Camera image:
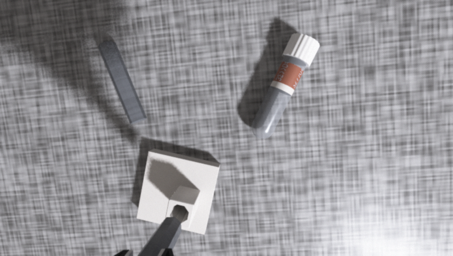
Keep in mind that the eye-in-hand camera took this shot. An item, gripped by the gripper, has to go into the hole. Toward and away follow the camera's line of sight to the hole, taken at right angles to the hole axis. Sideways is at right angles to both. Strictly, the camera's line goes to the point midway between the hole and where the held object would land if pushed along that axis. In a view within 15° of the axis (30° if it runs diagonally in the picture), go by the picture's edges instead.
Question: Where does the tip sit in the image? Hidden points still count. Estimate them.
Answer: (171, 226)
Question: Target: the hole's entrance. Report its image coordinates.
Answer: (179, 213)
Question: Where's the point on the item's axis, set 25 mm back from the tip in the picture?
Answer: (157, 250)
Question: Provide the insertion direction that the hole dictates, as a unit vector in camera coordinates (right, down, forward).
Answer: [0.06, -0.10, 0.99]
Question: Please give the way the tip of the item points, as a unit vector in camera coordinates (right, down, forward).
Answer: [0.01, 0.01, 1.00]
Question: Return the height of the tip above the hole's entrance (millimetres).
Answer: 14 mm
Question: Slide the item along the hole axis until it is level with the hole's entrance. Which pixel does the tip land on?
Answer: (178, 214)
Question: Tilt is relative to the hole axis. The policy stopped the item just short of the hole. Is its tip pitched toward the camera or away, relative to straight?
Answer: Its tip is pitched away from the camera.
